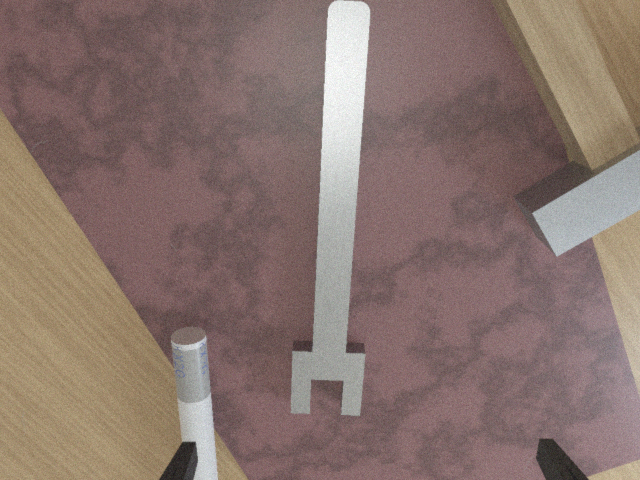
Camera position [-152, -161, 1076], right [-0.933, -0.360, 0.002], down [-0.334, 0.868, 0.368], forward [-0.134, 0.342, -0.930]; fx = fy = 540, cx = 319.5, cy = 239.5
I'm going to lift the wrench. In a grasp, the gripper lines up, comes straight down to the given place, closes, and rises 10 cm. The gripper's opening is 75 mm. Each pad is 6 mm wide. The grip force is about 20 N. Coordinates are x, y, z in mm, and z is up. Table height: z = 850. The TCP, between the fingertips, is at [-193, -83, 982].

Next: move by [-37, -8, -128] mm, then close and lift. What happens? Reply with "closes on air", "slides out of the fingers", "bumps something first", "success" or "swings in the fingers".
bumps something first

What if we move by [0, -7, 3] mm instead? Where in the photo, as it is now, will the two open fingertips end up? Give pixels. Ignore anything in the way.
[204, 434] and [559, 432]
